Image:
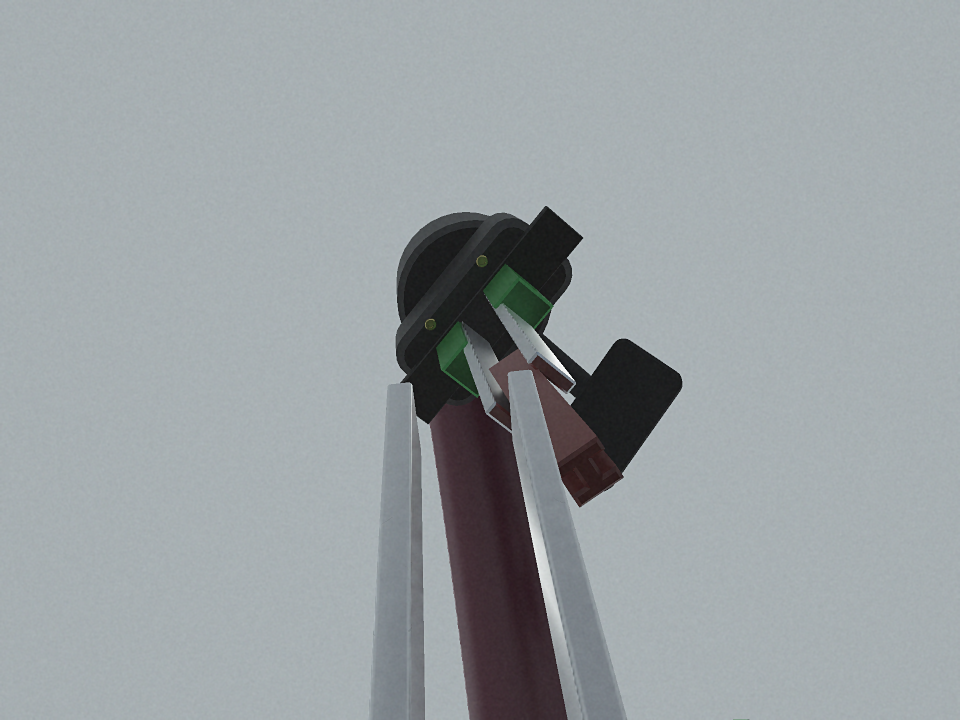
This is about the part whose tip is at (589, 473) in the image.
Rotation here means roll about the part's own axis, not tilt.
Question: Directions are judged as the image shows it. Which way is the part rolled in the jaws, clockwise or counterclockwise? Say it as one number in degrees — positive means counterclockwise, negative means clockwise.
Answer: -17

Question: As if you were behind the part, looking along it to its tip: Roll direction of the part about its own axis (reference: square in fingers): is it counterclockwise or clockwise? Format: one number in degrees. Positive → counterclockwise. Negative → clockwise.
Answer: 17
